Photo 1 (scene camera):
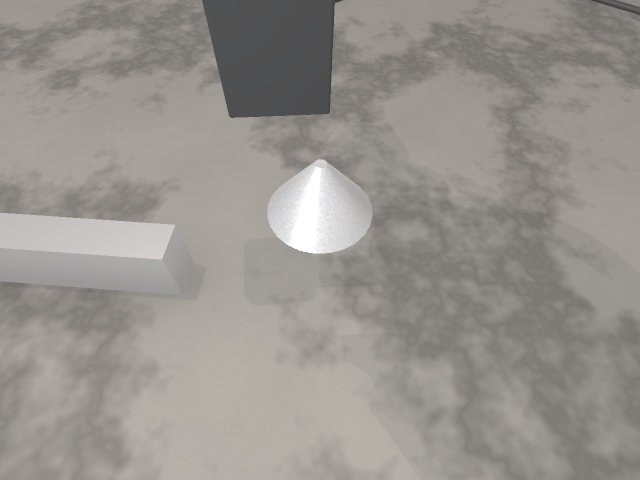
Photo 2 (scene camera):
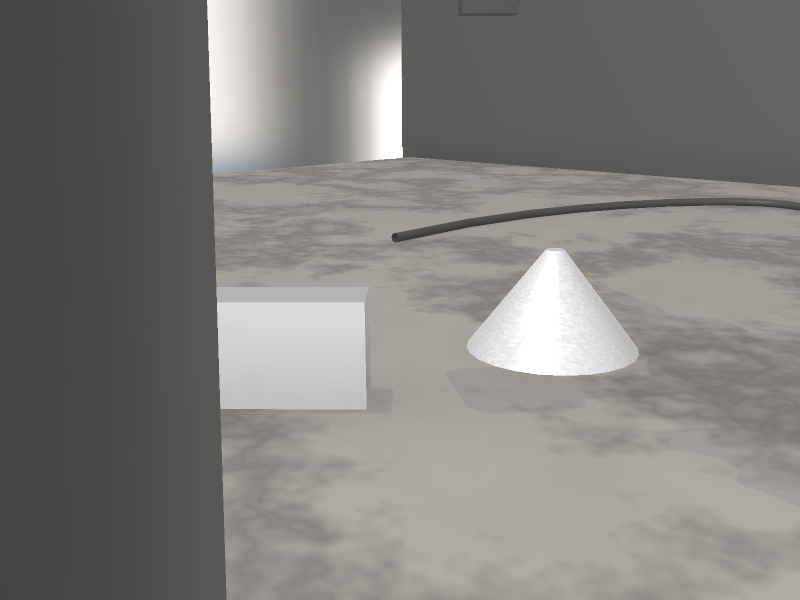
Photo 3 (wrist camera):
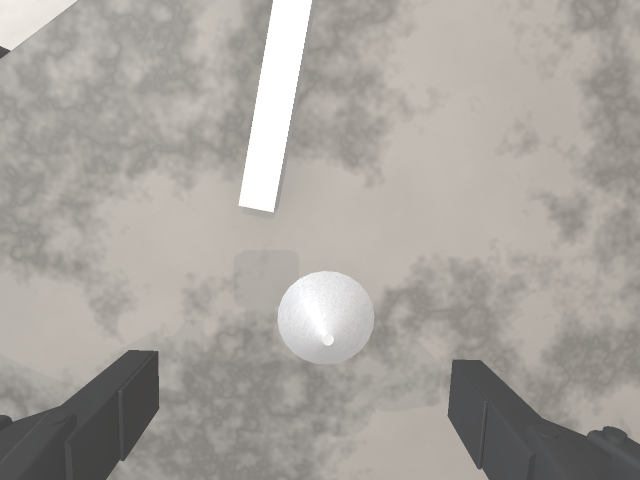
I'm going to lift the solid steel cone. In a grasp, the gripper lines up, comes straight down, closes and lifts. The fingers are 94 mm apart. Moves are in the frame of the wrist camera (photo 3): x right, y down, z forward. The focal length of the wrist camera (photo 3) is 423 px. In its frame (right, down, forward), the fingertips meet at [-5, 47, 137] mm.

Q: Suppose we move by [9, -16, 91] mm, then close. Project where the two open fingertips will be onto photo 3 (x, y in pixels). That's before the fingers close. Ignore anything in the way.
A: [240, 293] and [415, 299]

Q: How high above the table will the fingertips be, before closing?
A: 16 mm

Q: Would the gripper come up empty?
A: Yes.
